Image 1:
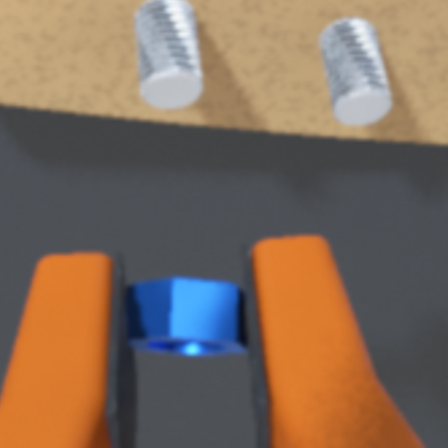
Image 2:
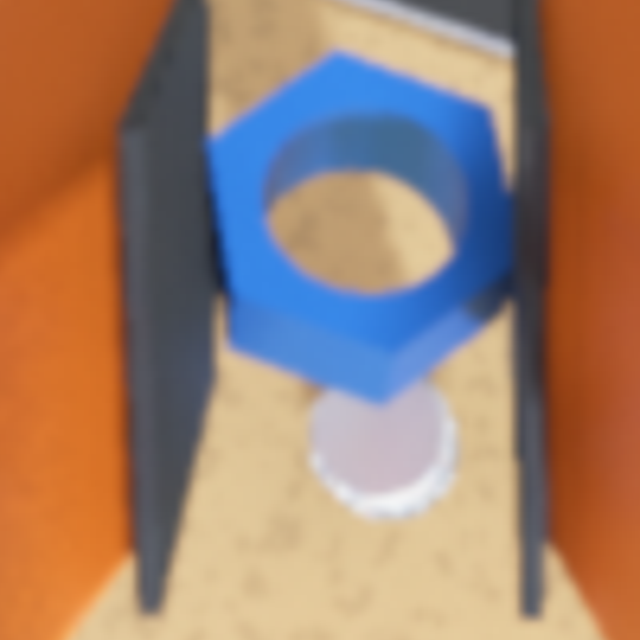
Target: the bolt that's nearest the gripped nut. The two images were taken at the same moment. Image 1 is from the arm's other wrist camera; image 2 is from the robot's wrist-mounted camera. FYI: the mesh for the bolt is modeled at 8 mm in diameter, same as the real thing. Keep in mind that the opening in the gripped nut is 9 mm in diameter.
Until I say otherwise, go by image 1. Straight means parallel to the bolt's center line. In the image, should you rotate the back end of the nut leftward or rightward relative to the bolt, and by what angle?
Rightward, 7.7°
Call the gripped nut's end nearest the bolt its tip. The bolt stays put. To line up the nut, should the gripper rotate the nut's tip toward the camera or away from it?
Rotate the tip 14.7° away from the camera.
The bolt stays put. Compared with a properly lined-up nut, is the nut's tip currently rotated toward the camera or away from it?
The tip is rotated 14.7° toward the camera.
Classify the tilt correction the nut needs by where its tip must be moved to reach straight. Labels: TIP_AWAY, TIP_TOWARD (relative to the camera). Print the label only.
TIP_AWAY
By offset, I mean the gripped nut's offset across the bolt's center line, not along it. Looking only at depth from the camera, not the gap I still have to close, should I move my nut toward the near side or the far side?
Toward the near side.
